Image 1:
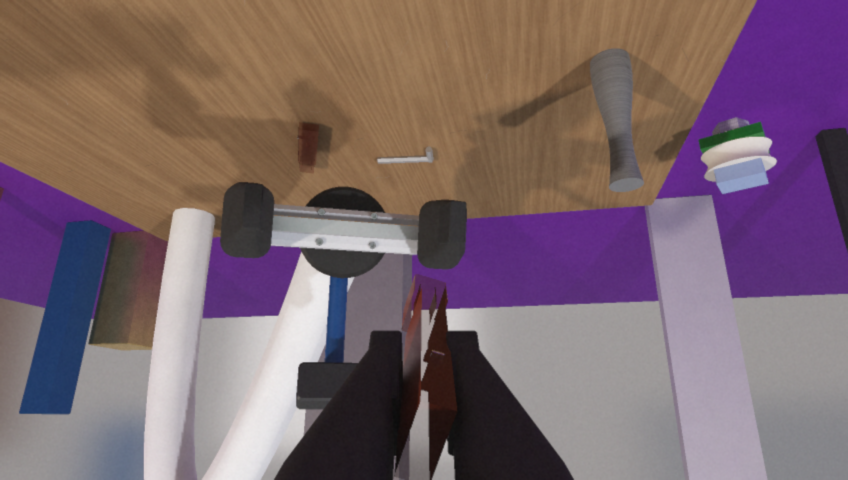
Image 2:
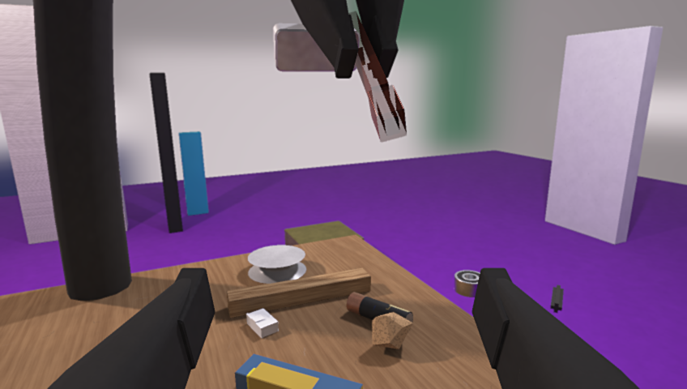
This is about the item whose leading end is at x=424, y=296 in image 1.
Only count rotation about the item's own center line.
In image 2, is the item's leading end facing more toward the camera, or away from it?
toward
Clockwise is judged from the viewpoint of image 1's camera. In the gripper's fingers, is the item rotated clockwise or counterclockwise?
clockwise
